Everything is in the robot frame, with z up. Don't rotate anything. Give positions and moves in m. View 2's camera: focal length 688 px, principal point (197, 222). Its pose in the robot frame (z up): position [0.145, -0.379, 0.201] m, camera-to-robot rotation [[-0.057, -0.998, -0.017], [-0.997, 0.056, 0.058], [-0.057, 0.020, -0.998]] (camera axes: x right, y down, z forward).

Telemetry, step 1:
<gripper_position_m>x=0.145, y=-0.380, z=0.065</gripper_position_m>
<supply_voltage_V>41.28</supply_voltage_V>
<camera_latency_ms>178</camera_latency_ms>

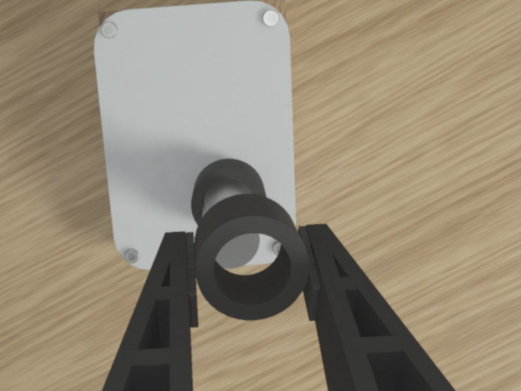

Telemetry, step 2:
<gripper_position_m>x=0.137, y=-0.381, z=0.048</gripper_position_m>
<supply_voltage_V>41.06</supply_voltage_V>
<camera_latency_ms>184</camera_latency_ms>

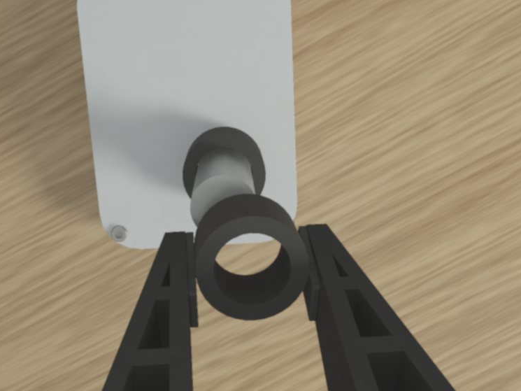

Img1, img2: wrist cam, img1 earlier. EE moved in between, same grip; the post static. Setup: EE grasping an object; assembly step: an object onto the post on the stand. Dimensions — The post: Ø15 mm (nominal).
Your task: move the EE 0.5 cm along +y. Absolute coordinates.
x=0.137, y=-0.376, z=0.048

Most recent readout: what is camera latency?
184 ms

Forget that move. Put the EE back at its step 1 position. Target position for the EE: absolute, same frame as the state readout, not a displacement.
x=0.145, y=-0.380, z=0.065
